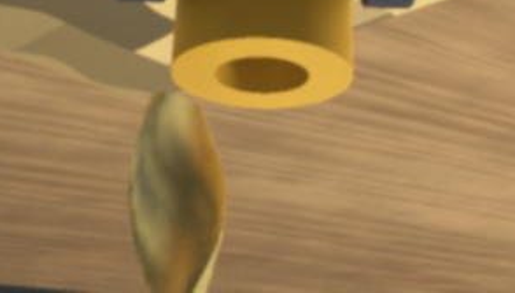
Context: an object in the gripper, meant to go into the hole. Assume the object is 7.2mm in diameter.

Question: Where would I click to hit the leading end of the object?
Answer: (177, 107)
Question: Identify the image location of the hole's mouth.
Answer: (261, 75)
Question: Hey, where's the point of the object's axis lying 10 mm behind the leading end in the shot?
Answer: (178, 242)
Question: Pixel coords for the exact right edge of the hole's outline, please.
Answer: (309, 77)
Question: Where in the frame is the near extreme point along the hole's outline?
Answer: (264, 56)
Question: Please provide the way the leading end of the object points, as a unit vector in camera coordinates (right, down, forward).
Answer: [-0.05, -0.85, 0.53]
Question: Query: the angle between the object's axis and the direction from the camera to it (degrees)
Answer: 70
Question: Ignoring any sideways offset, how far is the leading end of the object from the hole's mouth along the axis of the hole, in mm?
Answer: 2.9 mm
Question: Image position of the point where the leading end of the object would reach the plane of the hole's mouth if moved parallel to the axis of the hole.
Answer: (180, 70)
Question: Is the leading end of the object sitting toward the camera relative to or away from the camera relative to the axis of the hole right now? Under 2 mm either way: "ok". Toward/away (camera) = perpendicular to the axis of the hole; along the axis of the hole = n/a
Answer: ok
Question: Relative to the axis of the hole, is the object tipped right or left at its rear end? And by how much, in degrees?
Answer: 4° right
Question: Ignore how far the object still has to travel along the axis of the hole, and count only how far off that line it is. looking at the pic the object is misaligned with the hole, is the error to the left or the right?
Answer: to the left
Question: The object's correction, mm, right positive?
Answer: 6.4 mm
